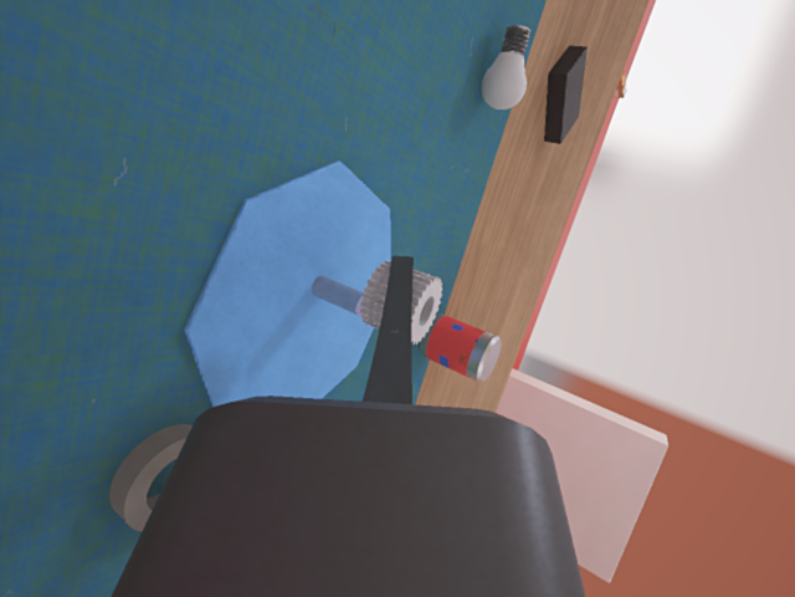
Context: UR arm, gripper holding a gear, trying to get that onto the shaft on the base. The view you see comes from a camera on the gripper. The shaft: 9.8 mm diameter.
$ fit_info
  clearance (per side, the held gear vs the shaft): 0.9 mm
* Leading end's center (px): (378, 292)
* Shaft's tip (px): (363, 305)
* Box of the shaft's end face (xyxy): [356, 293, 370, 316]
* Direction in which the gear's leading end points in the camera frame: [-0.86, -0.34, 0.37]
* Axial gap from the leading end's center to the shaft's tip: 12 mm
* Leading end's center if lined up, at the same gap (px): (386, 315)
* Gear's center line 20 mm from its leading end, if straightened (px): (423, 310)
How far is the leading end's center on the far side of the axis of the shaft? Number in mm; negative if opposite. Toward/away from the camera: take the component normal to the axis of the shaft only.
-13
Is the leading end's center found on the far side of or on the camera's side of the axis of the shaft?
Camera's side
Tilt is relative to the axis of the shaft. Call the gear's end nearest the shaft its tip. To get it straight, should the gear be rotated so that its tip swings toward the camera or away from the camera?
Away from the camera
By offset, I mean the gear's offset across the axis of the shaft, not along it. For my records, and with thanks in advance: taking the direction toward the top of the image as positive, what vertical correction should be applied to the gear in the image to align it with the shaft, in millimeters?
-7 mm
